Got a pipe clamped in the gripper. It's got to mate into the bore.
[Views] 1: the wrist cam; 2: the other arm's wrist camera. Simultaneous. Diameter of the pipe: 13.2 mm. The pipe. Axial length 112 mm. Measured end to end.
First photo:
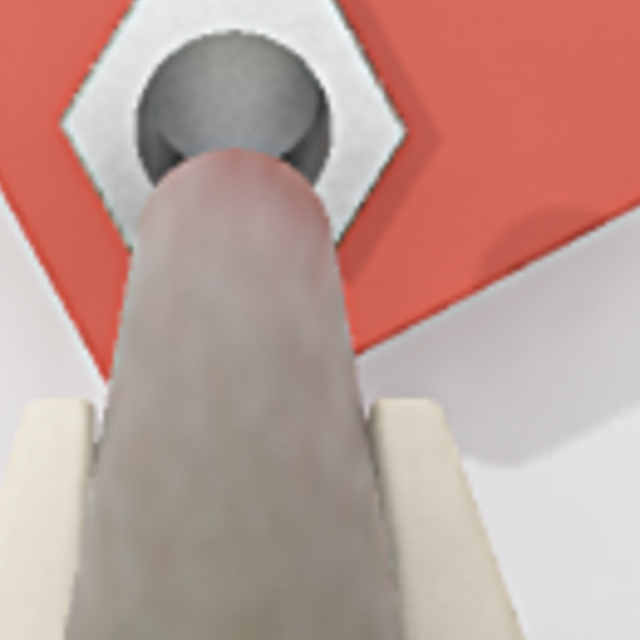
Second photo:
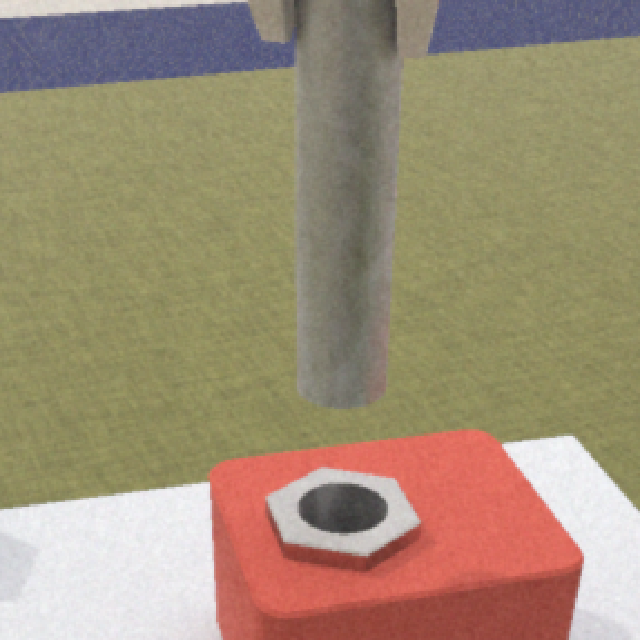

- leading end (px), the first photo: [234, 247]
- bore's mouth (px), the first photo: [233, 129]
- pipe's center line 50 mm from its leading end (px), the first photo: [233, 462]
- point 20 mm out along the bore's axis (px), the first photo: [234, 174]
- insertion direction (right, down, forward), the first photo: [0.03, -0.03, 1.00]
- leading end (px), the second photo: [341, 386]
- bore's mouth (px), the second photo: [342, 507]
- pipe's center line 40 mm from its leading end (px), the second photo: [348, 99]
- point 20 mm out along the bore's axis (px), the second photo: [346, 398]
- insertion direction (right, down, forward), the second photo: [-0.03, 0.78, 0.63]
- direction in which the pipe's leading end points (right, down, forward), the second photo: [-0.03, 0.77, 0.63]
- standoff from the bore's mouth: 24.2 mm
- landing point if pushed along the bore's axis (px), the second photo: [337, 521]
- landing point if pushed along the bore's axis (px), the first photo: [233, 184]

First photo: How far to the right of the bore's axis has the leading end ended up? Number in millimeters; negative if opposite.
0.0

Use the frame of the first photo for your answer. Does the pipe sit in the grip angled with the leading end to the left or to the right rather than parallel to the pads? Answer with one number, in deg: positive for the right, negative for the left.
2

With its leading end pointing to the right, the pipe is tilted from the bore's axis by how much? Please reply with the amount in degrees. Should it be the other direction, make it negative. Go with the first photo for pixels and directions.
0

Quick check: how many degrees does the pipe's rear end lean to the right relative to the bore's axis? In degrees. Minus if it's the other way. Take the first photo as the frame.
0

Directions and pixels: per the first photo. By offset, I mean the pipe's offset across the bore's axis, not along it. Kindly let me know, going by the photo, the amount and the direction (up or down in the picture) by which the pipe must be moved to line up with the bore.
Up, 4.1 mm

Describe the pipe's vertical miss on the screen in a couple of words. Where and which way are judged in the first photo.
Too far down

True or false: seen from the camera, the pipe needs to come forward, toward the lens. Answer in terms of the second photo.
False

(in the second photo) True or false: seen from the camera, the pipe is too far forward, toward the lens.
True

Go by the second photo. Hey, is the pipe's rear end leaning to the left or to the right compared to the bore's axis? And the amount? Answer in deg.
0°

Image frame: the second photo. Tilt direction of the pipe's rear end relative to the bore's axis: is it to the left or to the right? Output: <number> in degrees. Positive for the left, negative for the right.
0

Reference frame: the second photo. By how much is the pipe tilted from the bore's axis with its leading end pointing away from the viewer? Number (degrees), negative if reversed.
1
